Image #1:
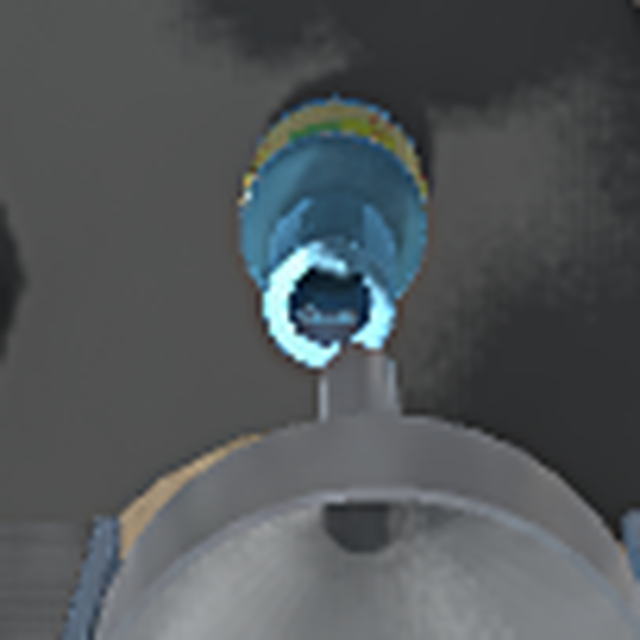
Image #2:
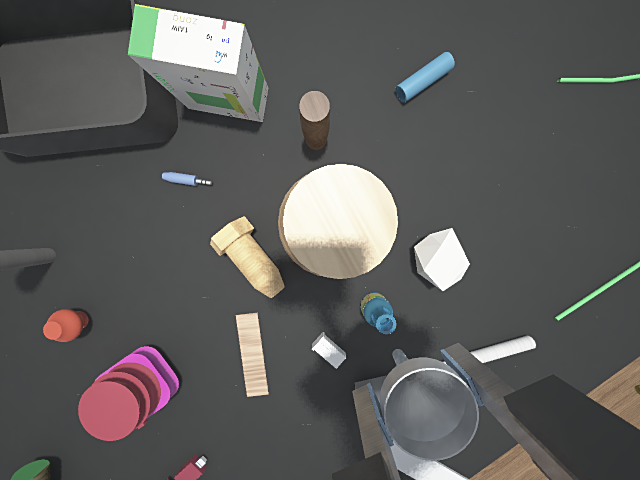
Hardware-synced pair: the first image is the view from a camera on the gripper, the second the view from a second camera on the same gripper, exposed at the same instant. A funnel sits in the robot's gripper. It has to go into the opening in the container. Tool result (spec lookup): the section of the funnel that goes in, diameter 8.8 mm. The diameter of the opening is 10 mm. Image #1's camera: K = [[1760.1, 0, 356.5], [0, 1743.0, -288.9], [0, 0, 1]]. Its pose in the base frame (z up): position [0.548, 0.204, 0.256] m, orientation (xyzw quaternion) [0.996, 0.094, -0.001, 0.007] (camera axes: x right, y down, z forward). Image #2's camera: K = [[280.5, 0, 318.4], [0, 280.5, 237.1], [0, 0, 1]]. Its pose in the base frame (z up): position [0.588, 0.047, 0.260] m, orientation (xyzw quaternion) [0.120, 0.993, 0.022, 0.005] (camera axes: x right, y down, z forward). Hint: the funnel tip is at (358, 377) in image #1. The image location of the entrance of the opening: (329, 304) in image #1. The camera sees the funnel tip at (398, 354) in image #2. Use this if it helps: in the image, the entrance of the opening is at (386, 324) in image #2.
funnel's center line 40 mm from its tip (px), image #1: (370, 614)
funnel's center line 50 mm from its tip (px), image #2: (424, 401)
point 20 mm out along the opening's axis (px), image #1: (325, 371)
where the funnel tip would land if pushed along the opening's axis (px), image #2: (385, 332)
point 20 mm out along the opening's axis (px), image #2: (393, 334)

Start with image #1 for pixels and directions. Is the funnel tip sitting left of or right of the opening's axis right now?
right

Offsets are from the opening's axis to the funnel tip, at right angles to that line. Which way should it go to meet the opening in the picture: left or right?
Left
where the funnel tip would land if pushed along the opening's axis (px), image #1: (359, 259)

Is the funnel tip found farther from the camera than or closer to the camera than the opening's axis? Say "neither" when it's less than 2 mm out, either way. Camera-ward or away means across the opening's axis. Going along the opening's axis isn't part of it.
closer

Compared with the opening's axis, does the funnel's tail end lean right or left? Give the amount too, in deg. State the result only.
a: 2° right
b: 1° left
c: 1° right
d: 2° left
a

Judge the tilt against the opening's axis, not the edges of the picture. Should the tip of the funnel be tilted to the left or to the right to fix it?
The tip should be tilted to the right.
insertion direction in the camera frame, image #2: [0.00, -0.04, 1.00]

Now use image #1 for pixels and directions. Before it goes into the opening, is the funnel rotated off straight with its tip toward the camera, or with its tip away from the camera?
It's rotated with its tip toward the camera.

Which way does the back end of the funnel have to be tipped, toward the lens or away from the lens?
Toward the lens

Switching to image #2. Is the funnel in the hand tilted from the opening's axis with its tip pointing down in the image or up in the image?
down

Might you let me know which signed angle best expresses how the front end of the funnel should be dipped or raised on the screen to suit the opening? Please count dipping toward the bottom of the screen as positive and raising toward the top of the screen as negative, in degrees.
-2°
